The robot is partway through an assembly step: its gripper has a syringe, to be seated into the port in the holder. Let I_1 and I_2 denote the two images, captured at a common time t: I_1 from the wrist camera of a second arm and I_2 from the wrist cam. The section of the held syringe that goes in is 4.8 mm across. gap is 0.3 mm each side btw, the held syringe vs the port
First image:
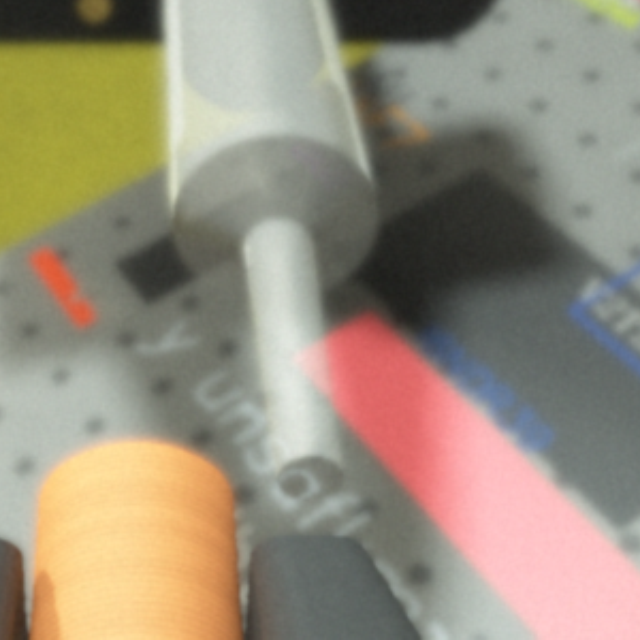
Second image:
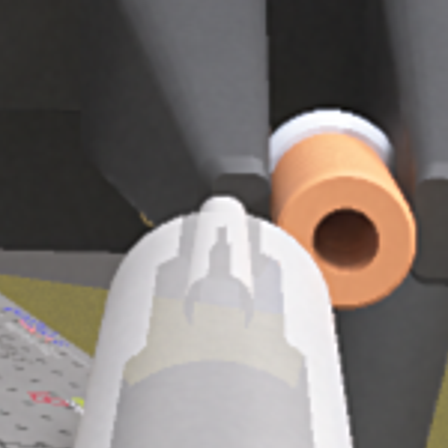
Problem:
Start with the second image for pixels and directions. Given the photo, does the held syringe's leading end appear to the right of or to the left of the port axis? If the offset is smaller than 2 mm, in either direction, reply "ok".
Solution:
left
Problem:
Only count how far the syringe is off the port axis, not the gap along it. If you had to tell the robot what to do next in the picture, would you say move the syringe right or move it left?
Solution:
I'd say move it right.
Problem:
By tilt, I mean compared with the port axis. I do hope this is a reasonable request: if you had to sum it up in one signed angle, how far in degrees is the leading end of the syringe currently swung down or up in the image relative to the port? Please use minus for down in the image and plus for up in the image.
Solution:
+5°
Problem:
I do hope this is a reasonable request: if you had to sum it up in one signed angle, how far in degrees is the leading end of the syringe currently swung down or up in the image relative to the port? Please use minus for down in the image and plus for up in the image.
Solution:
+5°
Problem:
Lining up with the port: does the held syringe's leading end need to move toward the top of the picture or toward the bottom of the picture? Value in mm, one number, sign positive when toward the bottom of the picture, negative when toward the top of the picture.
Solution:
2
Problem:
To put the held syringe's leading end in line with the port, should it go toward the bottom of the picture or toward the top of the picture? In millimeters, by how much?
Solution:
2 mm down
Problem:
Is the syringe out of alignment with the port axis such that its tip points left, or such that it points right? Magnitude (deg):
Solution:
1° right
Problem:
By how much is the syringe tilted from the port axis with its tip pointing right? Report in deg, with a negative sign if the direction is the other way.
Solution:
1
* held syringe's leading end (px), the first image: [310, 479]
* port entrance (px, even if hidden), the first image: [136, 501]
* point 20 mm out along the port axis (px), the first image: [136, 261]
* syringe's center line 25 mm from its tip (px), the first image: [274, 221]
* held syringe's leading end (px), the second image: [222, 219]
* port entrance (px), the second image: [345, 241]
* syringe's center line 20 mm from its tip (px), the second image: [219, 297]
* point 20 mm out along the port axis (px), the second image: [364, 296]
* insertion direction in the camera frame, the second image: [0.00, -0.14, 0.99]
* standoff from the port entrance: 0 mm
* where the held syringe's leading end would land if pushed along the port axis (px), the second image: [222, 219]
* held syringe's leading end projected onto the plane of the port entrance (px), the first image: [310, 484]
